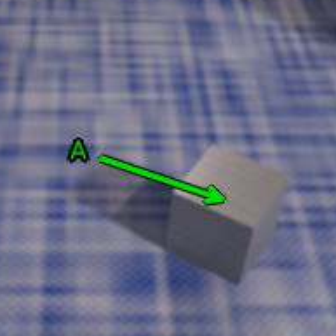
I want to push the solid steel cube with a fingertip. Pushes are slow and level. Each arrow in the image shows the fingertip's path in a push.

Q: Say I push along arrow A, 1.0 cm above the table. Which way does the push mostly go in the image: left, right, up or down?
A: right

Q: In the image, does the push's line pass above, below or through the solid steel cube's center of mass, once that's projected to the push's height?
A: Above it

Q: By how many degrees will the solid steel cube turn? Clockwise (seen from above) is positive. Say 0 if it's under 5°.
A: 19
